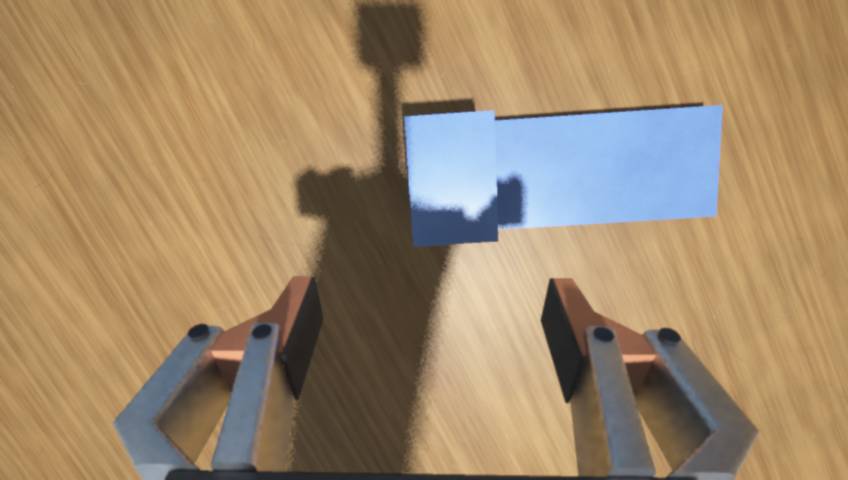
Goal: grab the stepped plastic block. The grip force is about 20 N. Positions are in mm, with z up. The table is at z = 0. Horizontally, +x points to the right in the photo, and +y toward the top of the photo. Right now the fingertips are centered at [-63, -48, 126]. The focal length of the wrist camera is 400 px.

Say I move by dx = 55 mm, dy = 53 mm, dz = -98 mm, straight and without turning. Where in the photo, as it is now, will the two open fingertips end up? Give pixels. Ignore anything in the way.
[473, 142] and [604, 142]

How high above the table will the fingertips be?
28 mm

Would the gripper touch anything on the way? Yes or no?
Yes

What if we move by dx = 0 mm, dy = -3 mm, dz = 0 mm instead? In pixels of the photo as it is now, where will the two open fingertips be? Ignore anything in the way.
[320, 306] and [544, 308]

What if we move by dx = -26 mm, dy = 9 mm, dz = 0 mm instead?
[231, 267] and [457, 268]

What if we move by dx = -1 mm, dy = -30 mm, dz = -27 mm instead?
[338, 353] and [516, 354]

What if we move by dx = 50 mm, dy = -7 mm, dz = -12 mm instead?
[481, 307] and [686, 308]

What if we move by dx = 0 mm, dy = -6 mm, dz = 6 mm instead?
[315, 324] and [548, 326]

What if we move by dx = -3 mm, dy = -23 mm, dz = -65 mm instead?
[354, 301] and [497, 302]

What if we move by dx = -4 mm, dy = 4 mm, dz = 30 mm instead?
[266, 322] and [566, 324]

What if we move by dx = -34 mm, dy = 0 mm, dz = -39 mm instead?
[261, 267] and [429, 268]
